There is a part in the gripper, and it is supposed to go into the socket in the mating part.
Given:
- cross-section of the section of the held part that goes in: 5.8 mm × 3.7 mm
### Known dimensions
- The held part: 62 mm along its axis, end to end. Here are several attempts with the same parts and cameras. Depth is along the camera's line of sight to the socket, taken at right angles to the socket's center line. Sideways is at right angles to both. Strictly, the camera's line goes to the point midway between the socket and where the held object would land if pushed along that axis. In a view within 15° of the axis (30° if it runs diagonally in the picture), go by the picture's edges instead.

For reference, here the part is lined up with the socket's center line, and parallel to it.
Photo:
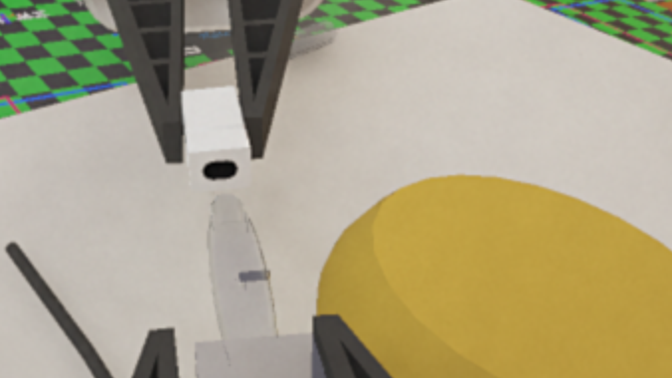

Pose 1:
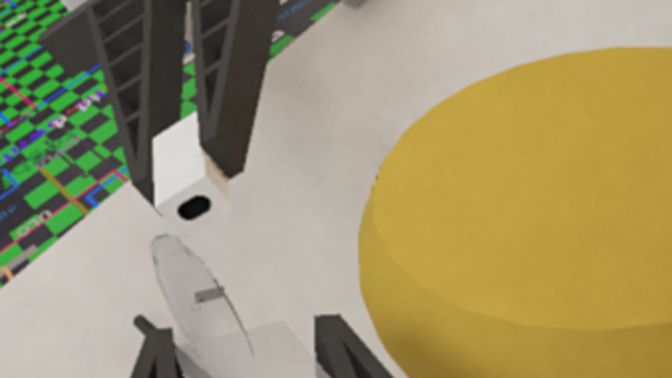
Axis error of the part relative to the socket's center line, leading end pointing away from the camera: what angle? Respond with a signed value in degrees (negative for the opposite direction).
10.4
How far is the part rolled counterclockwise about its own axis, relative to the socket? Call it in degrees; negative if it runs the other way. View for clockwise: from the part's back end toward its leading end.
-31.4

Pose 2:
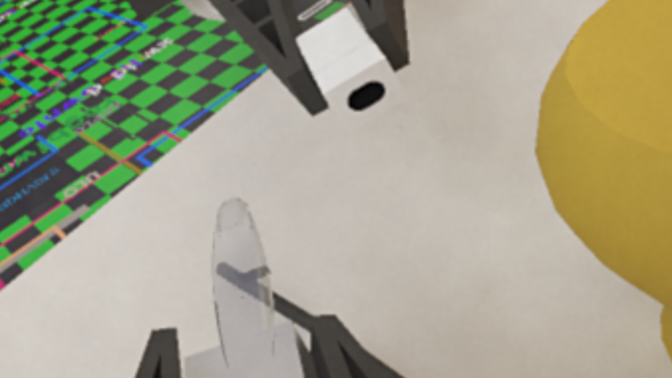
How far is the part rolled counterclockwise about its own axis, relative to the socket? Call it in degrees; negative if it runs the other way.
-6.6

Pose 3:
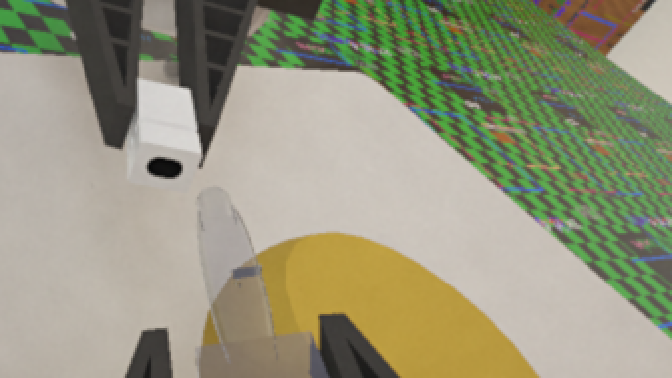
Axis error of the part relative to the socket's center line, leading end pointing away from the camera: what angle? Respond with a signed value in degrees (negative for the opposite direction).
-2.4
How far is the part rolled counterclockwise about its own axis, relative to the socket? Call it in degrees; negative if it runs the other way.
21.1

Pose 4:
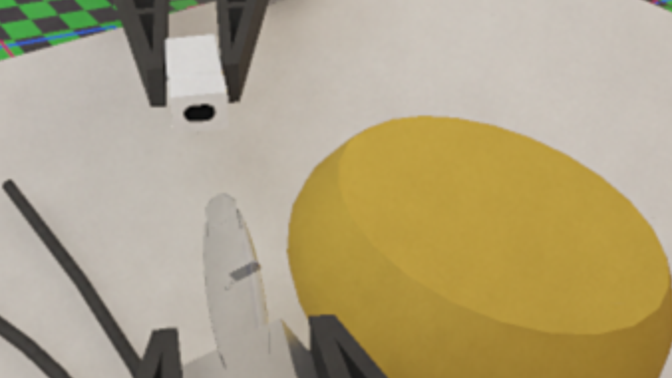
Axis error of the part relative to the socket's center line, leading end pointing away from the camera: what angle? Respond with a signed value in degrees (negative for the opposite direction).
4.5
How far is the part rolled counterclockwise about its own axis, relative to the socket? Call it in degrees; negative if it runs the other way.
29.3

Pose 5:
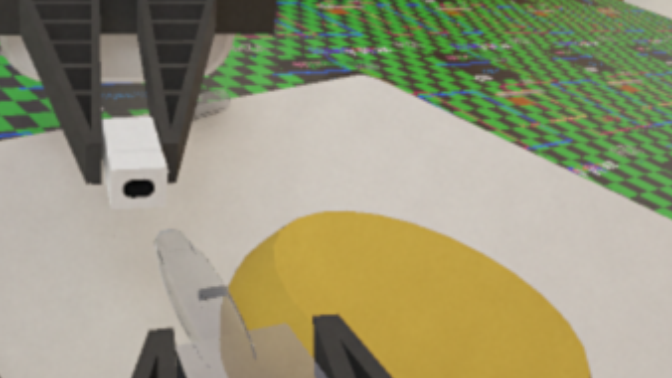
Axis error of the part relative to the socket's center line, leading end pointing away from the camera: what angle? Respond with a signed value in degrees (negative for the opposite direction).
4.1
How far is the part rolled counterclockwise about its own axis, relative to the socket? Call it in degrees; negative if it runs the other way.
4.6

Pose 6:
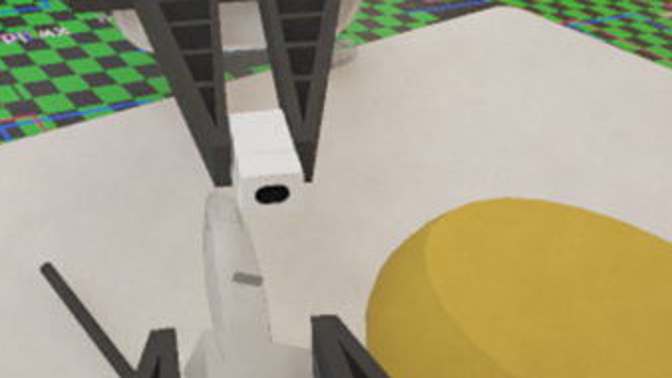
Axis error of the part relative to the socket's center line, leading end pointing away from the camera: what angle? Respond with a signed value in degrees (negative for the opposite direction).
-2.0
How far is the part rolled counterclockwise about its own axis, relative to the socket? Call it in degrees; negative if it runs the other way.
-22.0

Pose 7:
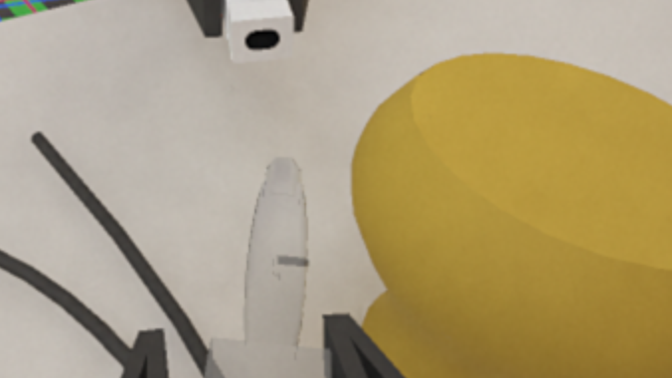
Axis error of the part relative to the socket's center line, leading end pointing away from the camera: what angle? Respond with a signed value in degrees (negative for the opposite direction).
-5.9
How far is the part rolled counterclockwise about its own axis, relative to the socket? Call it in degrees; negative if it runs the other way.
0.4
